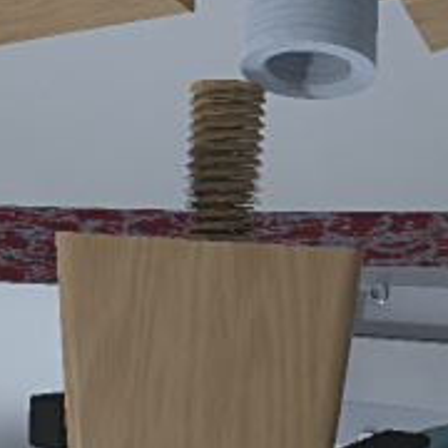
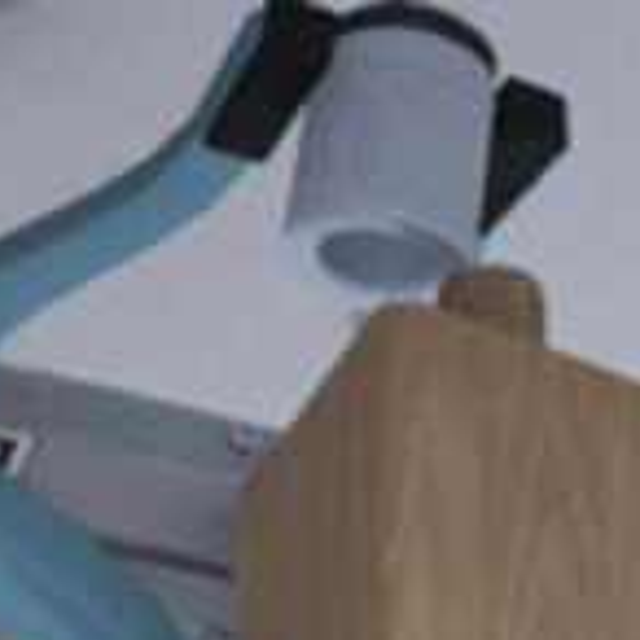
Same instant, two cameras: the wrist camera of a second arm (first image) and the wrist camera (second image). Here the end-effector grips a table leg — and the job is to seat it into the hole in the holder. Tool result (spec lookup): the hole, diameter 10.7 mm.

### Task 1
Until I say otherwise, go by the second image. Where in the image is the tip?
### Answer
[491, 296]

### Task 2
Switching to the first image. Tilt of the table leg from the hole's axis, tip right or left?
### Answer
Left

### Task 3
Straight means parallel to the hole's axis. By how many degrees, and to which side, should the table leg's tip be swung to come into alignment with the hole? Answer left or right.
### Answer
2 degrees, right

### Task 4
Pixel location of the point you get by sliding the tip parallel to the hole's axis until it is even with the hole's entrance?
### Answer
[229, 77]

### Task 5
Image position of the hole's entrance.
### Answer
[308, 72]

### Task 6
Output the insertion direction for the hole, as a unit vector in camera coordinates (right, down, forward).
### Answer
[0.09, -0.92, 0.39]

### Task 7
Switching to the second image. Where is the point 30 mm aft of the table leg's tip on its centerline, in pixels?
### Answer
[486, 583]

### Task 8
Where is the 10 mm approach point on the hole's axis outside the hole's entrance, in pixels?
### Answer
[360, 363]

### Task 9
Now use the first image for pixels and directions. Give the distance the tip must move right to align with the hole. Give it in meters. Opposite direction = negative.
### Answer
0.010

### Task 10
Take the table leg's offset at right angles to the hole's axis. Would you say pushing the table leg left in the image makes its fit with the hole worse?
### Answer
Yes

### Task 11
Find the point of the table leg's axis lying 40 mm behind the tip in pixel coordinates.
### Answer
[211, 405]

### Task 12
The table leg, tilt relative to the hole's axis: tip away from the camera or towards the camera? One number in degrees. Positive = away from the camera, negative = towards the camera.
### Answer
-13

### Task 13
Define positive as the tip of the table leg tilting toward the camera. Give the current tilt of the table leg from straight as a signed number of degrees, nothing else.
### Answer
13

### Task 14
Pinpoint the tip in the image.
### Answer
[228, 86]

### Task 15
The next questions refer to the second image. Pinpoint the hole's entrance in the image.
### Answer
[375, 264]

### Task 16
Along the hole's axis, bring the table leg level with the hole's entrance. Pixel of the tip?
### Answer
[492, 285]

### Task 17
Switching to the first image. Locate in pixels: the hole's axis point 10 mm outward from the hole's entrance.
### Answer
[303, 148]

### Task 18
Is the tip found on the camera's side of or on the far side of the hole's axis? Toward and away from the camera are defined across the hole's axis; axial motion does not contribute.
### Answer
Far side

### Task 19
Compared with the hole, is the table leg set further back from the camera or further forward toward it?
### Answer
Further back

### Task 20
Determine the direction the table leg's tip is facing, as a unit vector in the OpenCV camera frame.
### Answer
[0.05, -0.98, 0.16]
